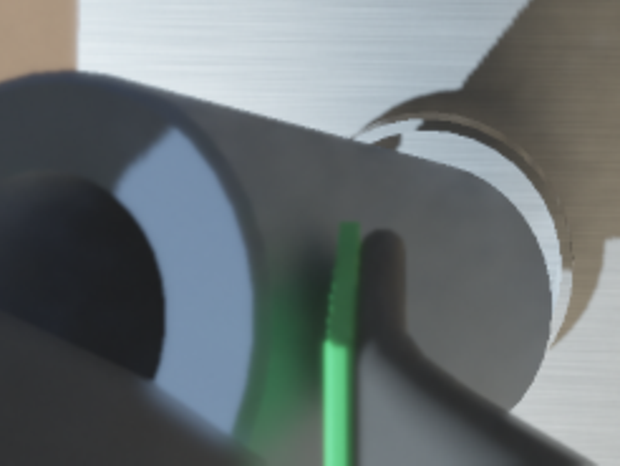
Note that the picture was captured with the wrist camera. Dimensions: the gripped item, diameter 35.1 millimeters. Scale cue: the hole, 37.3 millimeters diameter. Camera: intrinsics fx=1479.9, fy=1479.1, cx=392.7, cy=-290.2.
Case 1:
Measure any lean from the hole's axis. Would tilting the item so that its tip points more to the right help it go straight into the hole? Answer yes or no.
no

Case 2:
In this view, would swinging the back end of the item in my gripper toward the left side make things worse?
Yes

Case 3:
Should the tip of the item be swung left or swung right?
It should be swung left.

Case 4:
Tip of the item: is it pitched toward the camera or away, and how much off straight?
Away, 15°
